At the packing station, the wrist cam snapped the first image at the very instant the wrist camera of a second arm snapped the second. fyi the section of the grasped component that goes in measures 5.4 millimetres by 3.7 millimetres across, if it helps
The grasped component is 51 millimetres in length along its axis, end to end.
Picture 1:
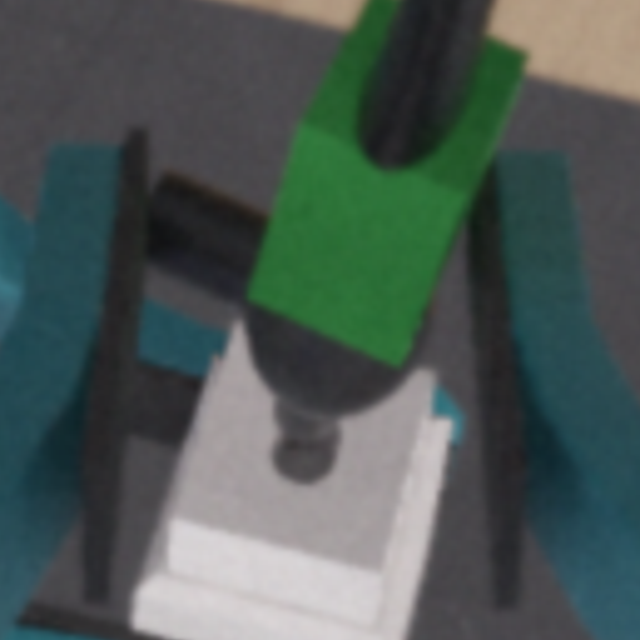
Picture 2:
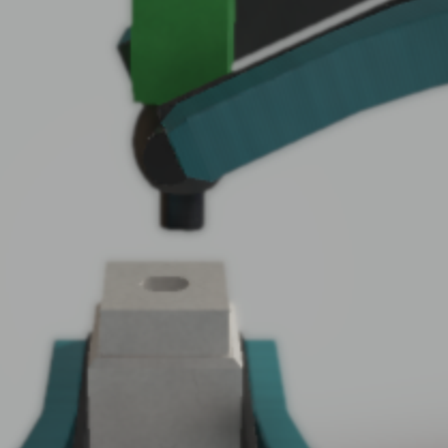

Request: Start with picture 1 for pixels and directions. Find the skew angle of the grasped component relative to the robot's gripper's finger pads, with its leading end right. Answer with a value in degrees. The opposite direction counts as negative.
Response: -10
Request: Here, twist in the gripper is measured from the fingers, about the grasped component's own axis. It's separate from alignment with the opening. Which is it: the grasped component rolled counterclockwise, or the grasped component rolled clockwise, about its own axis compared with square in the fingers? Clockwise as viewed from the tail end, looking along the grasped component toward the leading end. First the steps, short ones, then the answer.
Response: Across its leading end, its midline runs from [278, 391] to [336, 417]
Square in the fingers, that would run from [276, 401] to [339, 407]
So it's rolled about 22° clockwise
Final answer: Clockwise
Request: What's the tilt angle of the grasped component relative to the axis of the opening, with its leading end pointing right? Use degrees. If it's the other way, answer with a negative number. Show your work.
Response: Leading end at [307, 404]
30 mm back along its center line: [417, 91]
If it were straight, that would be at [353, 70]
The difference has a component of 66.3 px right
At about 20.11 px/mm, that's 66.3 / 20.11 = 3.3 mm
Its tail end leans asin(3.3 / 30) = 6° that way, so its leading end points left
Final answer: -6
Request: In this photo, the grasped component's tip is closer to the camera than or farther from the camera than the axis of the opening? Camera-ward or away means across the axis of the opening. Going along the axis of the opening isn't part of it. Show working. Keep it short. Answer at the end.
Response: Picture 1: leading end at [307, 404], opening at [307, 444]
Picture 2: leading end at [181, 227], opening at [165, 283]
Let g be the gap along the axis, d the offset away from picture 1's camera, and s the offset to the right in picture 1
s ≈ -0.3 mm
In picture 1 it looks 2.2 mm out along the axis: 0.54 g + 0.84 d = 2.2
In picture 2 it looks 6.4 mm out along the axis: 0.89 g - 0.06 d + 0.44 s = 6.4
Solving: g = 7.2 mm, d = -2.0 mm
Final answer: Closer
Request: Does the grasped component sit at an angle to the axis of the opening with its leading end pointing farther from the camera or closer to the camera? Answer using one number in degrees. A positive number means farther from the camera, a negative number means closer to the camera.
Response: 1
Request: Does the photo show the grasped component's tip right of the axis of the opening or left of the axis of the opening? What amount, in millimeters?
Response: 0.3 mm left
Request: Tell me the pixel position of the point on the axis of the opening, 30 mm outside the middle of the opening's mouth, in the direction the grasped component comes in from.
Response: [350, 131]
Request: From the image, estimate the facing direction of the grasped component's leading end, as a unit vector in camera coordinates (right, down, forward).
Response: [-0.19, 0.65, 0.74]
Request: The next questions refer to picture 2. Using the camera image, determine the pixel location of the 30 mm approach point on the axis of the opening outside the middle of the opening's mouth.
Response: [165, 26]
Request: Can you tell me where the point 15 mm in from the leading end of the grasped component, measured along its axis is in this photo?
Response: [183, 95]
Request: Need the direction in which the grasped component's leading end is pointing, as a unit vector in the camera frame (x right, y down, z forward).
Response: [-0.01, 0.94, 0.34]
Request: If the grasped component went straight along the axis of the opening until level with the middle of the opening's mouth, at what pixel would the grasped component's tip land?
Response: [181, 283]
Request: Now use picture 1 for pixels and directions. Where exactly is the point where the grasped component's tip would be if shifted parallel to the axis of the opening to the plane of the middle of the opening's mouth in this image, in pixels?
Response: [298, 470]
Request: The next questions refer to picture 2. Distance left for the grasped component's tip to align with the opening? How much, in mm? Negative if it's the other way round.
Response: 1.9
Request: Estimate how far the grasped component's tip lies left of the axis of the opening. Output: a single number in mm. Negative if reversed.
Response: -1.9
